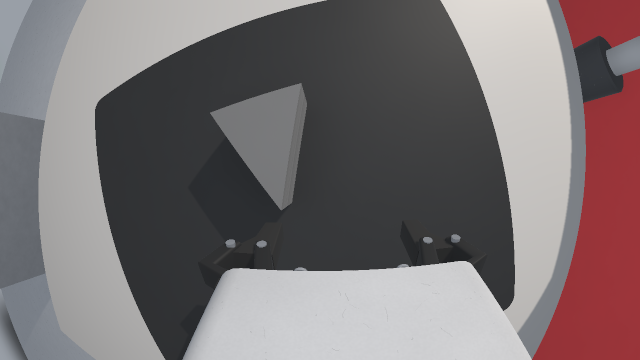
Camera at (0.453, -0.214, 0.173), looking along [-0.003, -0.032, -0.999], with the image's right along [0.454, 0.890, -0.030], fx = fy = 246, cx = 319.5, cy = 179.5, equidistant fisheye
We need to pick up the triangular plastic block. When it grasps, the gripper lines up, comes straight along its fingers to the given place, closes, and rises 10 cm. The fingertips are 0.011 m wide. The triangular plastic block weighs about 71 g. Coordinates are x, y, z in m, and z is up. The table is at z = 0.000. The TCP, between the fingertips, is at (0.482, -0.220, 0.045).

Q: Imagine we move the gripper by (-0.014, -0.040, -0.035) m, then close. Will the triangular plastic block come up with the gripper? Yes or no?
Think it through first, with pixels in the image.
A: Open fingertips: (234, 226) and (325, 227)
Their height above the table: 0.010 m
Way in: clear.
Between the pads: nothing. They close 0.012 m to the side of it.
Answer: No

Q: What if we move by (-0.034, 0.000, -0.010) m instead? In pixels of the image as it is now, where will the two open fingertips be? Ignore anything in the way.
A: (260, 175) and (371, 173)

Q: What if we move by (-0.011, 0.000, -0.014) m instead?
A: (278, 209) and (386, 208)
